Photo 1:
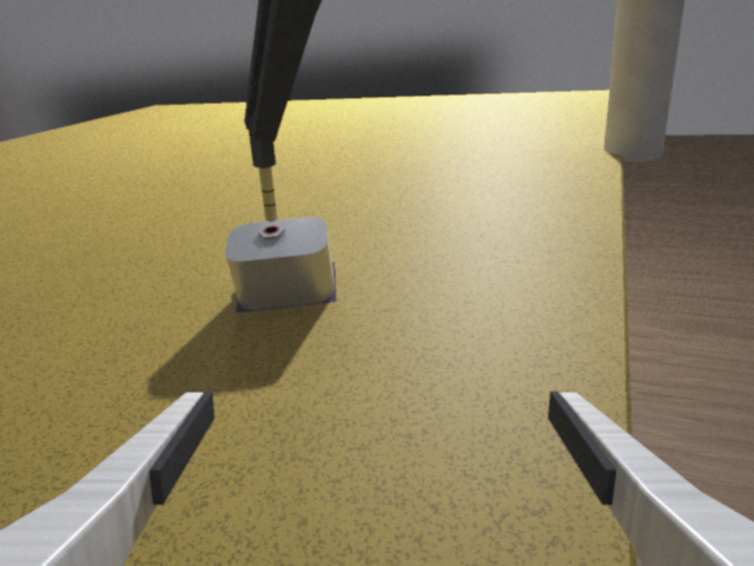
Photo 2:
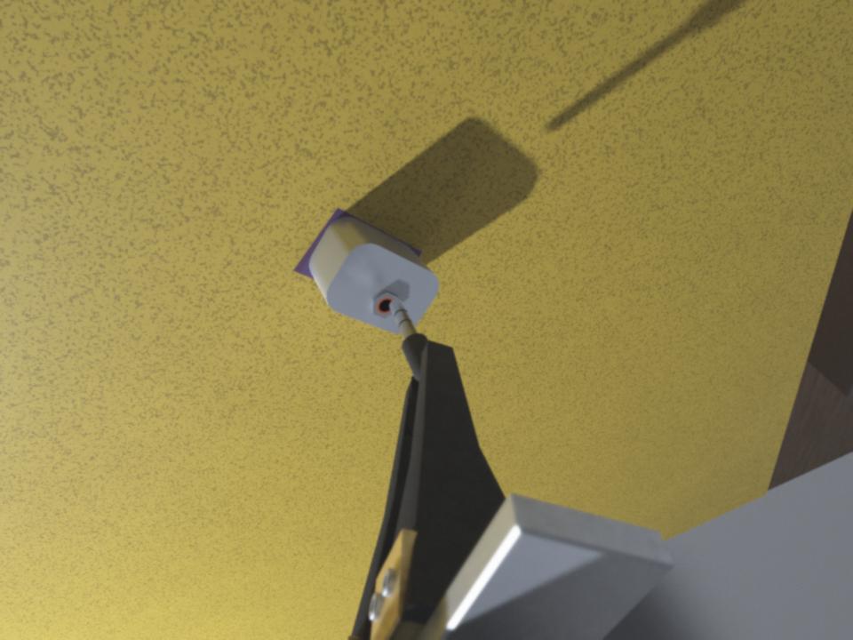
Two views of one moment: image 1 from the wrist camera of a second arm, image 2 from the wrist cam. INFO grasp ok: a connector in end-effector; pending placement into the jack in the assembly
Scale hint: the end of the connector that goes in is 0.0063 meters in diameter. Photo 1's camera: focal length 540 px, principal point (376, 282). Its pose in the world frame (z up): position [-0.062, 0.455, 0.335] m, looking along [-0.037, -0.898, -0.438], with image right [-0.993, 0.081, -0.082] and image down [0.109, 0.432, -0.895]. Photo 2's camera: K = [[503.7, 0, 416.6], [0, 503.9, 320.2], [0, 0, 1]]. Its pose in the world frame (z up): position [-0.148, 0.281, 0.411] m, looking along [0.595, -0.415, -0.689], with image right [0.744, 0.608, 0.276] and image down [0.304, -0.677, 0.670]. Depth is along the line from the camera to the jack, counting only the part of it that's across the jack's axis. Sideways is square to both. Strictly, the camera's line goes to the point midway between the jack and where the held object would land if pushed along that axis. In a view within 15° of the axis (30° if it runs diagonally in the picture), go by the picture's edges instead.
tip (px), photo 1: (271, 220)
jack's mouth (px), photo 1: (271, 230)
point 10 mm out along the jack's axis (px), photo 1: (267, 213)
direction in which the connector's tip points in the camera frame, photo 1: [0.01, 0.85, 0.53]
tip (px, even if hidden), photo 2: (395, 304)
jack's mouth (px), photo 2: (385, 305)
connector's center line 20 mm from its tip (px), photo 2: (408, 329)
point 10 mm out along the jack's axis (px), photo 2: (393, 316)
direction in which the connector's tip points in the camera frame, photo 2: [-0.29, -0.57, 0.77]
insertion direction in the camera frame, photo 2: [-0.40, -0.52, 0.76]
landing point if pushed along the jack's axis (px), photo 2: (388, 294)
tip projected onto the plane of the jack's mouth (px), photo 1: (274, 235)

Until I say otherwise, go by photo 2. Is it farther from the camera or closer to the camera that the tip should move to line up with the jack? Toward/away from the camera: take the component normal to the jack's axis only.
farther

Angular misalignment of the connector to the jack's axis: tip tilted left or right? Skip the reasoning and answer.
right

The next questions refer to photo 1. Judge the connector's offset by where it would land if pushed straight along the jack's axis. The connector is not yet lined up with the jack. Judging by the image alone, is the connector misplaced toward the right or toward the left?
Toward the right

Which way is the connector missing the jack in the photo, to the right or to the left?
It's missing it to the right.
